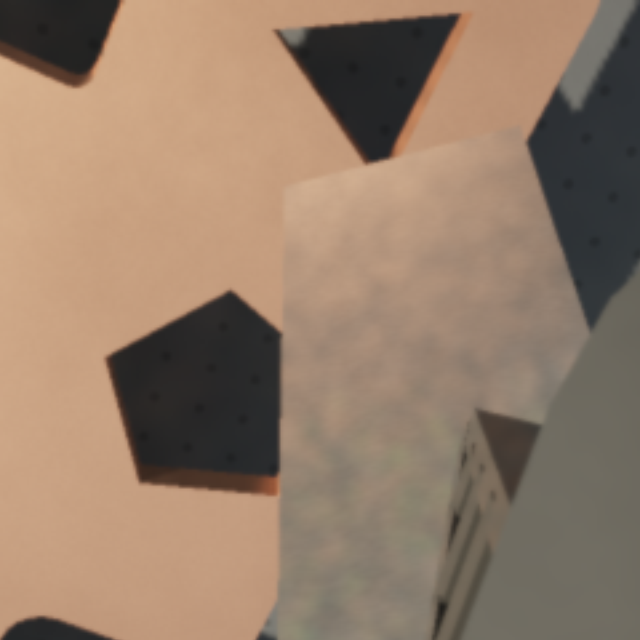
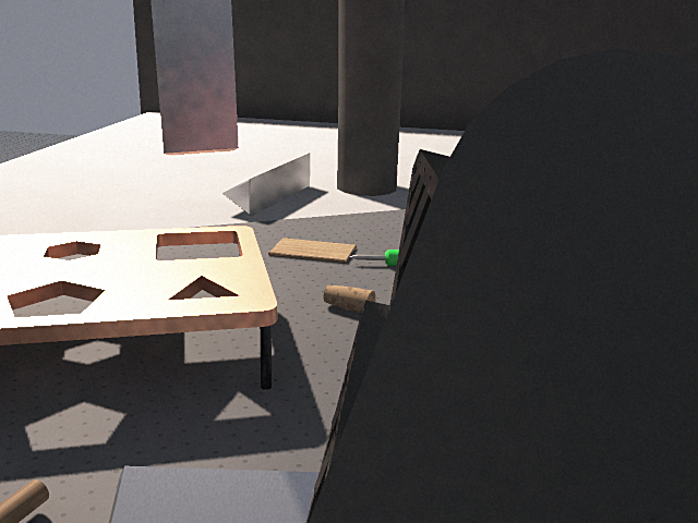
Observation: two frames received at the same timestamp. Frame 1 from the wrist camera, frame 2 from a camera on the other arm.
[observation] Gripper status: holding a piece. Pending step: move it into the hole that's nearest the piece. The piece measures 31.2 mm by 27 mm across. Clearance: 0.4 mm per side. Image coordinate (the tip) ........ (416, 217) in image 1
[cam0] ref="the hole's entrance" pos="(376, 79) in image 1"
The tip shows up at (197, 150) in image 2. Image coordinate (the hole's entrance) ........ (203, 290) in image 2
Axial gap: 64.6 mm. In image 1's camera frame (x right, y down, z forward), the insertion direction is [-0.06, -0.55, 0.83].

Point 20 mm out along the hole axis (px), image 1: (387, 116)
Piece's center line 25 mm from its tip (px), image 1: (428, 292)
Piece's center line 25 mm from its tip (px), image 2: (193, 90)
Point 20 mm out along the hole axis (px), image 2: (201, 248)
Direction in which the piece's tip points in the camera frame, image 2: [0.00, 0.95, 0.33]
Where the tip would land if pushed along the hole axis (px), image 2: (203, 290)
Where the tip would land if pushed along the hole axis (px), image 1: (377, 77)
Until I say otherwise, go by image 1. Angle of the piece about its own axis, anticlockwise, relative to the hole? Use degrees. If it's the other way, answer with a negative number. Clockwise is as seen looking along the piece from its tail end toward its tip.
10.4
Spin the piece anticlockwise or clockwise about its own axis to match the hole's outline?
Clockwise
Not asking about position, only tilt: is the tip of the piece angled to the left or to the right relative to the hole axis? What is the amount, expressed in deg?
2.3° right
